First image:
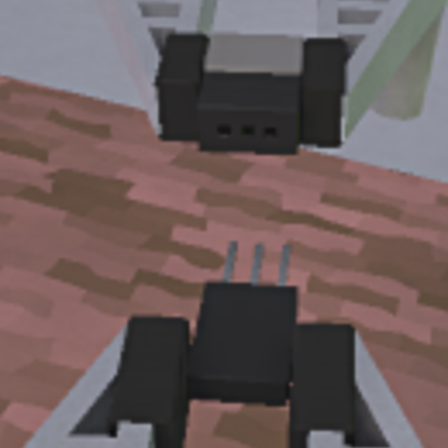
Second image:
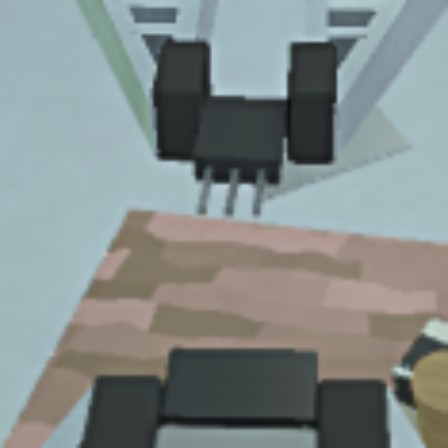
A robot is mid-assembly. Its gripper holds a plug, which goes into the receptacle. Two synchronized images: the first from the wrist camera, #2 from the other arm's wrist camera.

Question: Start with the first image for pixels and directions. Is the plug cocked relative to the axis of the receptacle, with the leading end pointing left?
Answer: no
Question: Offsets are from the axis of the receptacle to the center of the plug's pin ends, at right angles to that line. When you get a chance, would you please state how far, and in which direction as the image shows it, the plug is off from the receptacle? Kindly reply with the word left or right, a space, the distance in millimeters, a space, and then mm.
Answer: right 3.4 mm
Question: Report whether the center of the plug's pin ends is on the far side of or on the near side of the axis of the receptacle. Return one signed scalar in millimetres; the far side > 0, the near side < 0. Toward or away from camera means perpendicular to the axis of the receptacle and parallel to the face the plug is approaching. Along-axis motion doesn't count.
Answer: -1.4
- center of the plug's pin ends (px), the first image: (260, 246)
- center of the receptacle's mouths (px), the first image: (247, 132)
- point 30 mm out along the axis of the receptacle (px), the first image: (232, 262)
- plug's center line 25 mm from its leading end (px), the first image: (237, 391)
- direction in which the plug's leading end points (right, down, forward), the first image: [0.08, -0.65, 0.75]
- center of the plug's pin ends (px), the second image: (228, 212)
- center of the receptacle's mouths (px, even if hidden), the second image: (244, 375)
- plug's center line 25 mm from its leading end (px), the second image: (248, 109)
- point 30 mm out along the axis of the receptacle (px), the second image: (257, 209)
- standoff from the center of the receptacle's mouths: 27.8 mm
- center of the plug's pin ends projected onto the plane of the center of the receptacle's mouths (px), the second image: (211, 367)
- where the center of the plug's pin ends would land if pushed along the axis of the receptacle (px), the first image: (270, 127)
